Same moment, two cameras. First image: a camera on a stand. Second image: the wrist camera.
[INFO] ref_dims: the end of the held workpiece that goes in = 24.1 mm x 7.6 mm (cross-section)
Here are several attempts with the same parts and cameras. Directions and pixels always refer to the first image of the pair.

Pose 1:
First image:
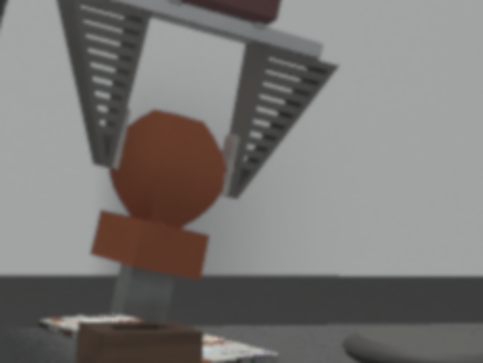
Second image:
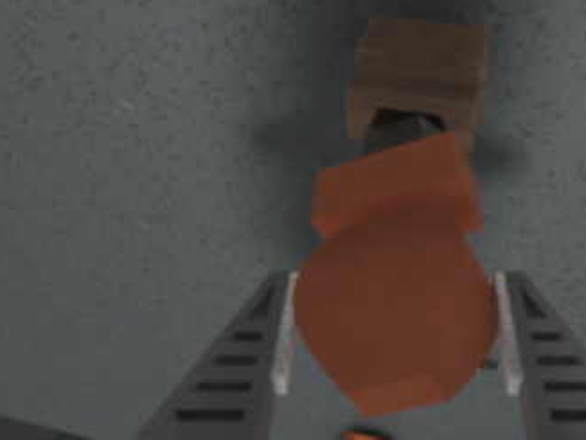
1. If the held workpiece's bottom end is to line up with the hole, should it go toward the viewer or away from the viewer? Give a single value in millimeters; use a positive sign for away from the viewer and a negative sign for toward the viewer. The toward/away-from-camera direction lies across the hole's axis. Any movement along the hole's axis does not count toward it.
2.3
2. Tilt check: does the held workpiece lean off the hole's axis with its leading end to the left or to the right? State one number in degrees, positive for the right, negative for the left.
-9
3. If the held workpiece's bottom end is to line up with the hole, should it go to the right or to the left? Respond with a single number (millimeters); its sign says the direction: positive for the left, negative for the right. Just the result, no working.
-2.1
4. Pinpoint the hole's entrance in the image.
x=140, y=326
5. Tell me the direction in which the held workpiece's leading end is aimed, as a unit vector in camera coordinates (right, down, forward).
[-0.23, 0.96, -0.12]
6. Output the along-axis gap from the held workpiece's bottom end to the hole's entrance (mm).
3.4 mm

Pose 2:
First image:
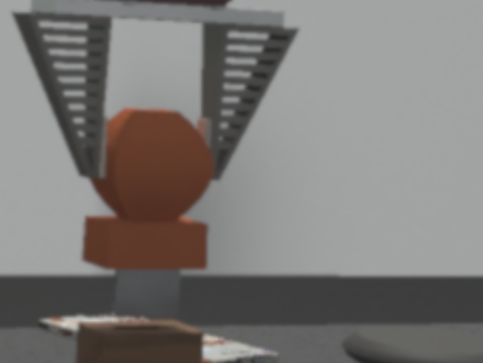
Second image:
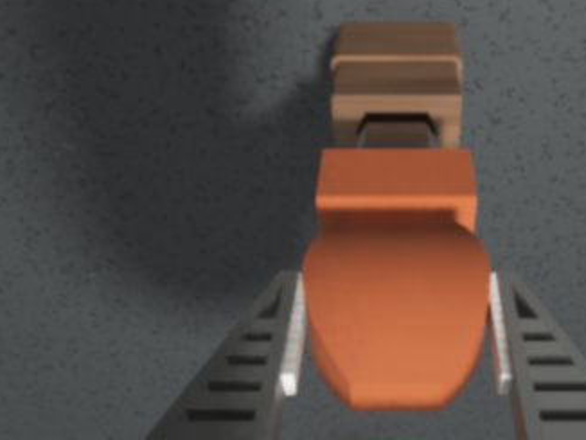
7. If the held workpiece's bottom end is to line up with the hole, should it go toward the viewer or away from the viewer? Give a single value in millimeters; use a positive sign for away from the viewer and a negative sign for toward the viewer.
0.0
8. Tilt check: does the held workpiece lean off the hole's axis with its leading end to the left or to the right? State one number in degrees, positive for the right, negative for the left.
0
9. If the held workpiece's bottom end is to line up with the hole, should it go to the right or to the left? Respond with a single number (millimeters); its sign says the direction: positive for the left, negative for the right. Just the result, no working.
0.0
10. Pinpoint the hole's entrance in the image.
x=140, y=326
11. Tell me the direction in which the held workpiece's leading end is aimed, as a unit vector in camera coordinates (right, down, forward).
[-0.06, 1.00, -0.05]
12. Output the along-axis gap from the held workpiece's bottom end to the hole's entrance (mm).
3.7 mm

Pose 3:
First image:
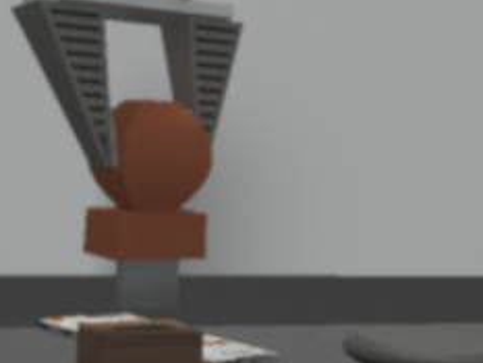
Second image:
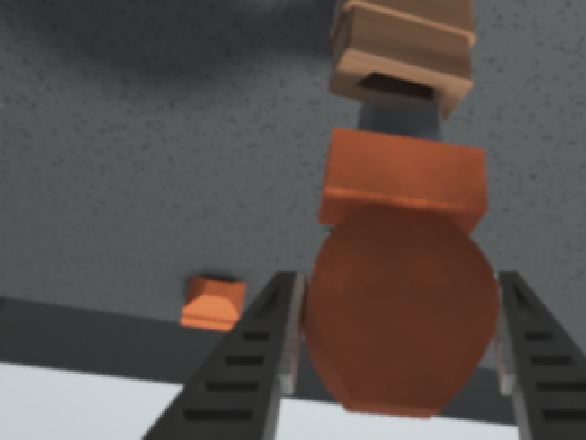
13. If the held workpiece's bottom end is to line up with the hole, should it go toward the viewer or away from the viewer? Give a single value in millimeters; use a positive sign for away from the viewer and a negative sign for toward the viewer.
-2.3
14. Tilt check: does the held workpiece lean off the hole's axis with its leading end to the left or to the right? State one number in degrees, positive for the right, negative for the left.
0
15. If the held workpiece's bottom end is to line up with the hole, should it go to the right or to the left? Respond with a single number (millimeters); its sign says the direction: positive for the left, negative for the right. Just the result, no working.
0.0
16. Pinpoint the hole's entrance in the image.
x=140, y=326
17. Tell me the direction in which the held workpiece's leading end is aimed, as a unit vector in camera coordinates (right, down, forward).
[-0.06, 1.00, -0.05]
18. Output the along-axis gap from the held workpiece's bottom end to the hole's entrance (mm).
6.6 mm

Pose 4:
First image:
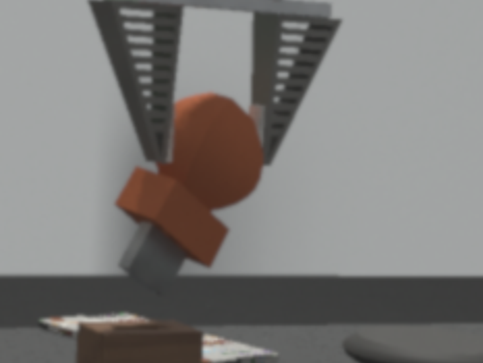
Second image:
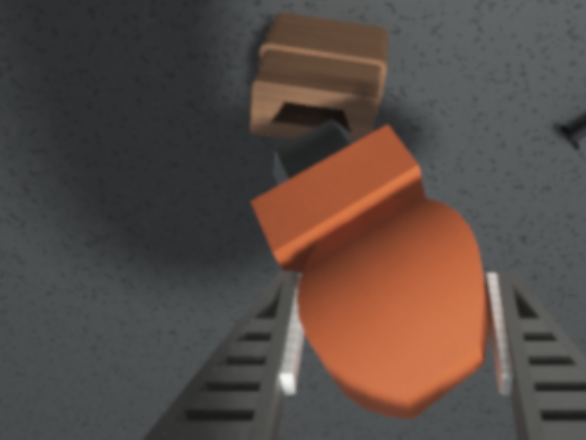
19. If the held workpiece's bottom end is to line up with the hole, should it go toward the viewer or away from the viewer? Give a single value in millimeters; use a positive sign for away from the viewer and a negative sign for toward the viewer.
-3.6
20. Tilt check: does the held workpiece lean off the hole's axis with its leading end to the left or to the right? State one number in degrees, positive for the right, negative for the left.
-25
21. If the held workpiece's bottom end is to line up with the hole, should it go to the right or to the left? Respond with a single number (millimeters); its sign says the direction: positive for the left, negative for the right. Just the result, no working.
-1.5
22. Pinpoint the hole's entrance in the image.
x=140, y=326
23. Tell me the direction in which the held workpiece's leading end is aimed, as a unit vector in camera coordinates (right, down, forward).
[-0.51, 0.82, -0.26]
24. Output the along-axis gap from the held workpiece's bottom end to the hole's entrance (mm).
15.2 mm
